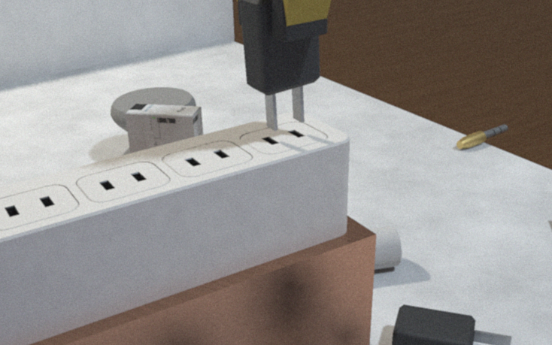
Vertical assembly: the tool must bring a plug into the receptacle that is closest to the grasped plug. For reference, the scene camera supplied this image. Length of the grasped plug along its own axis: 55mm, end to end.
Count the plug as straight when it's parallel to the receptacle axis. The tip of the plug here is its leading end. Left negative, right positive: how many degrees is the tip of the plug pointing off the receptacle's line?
2°
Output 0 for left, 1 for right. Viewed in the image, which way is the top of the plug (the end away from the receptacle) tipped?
0
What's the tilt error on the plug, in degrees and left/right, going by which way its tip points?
2° right
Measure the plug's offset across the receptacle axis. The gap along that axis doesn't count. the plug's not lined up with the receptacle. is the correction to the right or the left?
to the left
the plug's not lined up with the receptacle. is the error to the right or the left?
to the right
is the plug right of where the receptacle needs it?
yes
